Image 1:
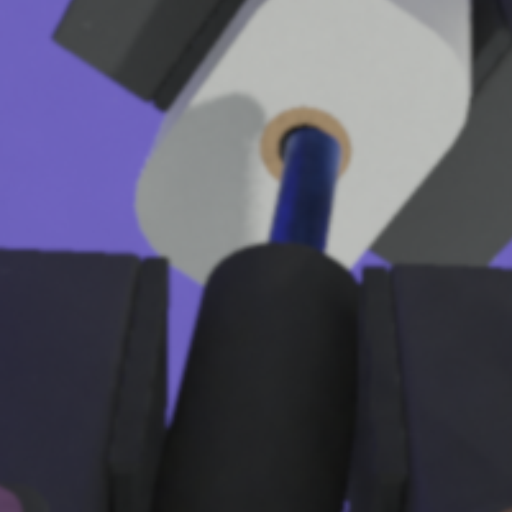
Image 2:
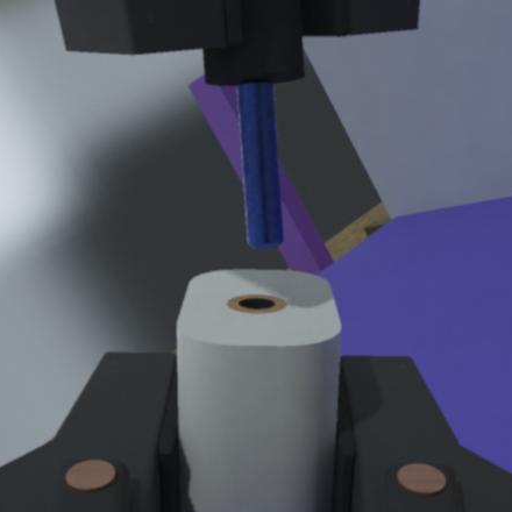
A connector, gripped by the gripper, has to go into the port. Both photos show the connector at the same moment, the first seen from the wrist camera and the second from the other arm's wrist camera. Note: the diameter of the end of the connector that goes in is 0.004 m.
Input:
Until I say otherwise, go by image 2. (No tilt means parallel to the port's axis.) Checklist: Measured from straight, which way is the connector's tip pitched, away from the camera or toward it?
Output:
The tip is pitched 9.5° toward the camera.
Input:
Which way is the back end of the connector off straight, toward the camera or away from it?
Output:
Away from the camera, by 9.5°.
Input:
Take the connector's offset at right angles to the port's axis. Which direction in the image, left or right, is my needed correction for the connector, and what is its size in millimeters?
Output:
Left, 1.0 mm
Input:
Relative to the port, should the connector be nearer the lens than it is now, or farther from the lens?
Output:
Farther
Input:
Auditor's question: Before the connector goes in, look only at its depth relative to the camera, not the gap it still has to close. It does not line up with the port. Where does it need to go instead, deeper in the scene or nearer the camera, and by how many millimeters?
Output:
Deeper in the scene, 3.8 mm
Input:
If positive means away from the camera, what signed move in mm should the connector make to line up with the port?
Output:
+3.8 mm
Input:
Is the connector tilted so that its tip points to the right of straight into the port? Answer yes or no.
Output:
yes
